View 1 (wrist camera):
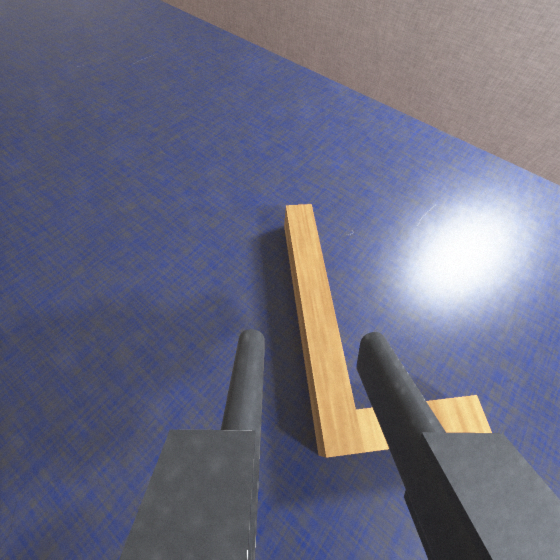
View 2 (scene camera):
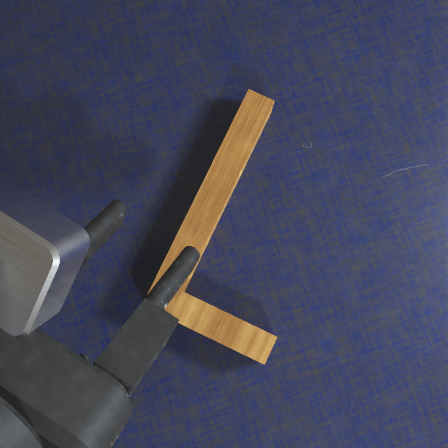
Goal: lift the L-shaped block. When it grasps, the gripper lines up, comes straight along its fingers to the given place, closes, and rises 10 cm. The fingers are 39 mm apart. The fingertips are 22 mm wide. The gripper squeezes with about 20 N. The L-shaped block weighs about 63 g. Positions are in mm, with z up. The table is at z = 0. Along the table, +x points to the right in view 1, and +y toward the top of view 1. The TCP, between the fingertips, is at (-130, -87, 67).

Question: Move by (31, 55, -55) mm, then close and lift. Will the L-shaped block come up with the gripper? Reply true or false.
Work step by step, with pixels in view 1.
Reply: Open fingertips: (313, 292) and (371, 294)
Their height above the table: 13 mm
Way in: a finger hits the L-shaped block at (309, 328).
Answer: false
